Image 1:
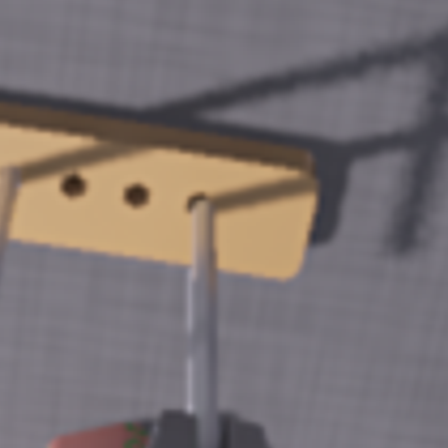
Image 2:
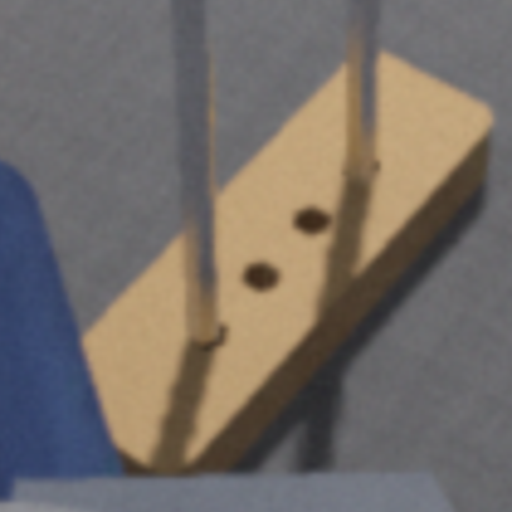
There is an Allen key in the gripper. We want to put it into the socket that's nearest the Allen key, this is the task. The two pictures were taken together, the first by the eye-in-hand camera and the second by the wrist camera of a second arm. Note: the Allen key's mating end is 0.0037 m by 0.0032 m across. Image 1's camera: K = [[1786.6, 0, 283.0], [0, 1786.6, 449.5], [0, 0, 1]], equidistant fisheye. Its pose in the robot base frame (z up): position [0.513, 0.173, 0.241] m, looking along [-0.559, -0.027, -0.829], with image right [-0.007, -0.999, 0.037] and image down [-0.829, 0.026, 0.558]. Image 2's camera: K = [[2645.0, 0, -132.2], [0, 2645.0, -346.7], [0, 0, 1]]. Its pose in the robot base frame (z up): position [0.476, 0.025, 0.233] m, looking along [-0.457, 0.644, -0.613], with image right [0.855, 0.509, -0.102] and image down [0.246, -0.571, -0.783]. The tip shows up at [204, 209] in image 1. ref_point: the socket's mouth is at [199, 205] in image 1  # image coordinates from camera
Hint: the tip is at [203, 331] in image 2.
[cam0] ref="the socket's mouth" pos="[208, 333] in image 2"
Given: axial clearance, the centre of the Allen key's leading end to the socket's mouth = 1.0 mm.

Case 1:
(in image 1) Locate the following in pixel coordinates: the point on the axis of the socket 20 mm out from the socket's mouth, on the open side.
[199, 270]
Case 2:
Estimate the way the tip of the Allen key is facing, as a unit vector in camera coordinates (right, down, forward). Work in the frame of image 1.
[-0.04, -0.56, 0.83]
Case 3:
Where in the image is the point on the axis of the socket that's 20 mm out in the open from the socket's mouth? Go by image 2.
[203, 206]
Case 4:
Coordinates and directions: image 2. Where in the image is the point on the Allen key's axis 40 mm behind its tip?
[193, 62]
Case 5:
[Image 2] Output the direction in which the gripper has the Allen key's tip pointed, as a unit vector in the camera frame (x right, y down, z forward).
[0.10, 0.78, 0.61]
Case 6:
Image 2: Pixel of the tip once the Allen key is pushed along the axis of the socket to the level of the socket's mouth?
[203, 337]
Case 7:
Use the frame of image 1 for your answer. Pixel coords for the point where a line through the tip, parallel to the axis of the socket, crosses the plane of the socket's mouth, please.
[204, 206]
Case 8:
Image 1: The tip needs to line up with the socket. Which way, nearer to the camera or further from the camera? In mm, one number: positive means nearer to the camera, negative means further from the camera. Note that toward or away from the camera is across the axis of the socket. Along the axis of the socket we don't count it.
0.2
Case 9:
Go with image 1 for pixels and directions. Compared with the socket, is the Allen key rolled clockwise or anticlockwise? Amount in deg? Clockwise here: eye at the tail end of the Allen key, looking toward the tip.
Can't tell exactly from this view: somewhere between 18.0° clockwise and 19.0° anticlockwise. I'd look again from closer, or from another side.
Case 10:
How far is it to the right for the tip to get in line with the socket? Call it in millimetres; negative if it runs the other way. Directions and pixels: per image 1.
-0.6
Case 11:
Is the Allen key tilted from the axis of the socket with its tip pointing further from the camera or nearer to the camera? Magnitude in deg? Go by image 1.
0.0°
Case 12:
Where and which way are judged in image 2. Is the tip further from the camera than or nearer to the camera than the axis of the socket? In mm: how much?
nearer, 0.5 mm
